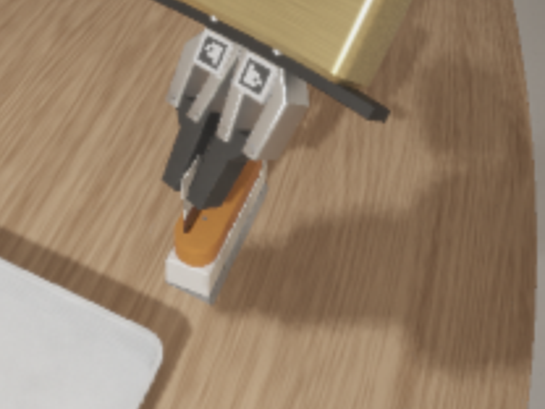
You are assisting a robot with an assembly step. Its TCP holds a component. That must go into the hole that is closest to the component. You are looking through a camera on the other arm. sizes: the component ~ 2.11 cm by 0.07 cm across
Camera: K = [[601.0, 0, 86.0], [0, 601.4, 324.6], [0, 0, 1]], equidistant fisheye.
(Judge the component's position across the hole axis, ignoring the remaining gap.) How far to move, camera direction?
3 mm away from the camera.
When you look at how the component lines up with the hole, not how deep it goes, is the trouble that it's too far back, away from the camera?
No
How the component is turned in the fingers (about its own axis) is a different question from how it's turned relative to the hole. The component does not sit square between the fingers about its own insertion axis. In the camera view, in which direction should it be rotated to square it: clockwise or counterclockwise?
Clockwise
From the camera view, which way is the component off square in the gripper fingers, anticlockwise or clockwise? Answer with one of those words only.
anticlockwise
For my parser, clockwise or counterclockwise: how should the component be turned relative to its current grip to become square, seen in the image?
clockwise
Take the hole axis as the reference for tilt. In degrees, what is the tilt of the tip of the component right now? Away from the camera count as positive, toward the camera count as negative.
-6°
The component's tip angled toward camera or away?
toward
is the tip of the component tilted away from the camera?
no
